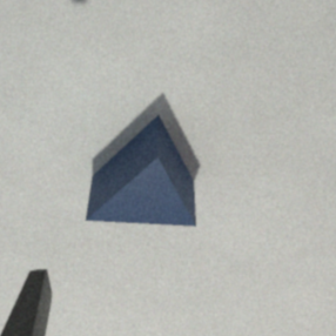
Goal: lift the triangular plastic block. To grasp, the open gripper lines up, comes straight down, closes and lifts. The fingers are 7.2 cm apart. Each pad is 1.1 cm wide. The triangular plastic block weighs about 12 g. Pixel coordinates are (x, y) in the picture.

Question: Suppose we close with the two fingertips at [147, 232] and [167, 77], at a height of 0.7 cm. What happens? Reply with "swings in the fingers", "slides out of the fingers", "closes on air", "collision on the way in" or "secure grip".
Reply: secure grip
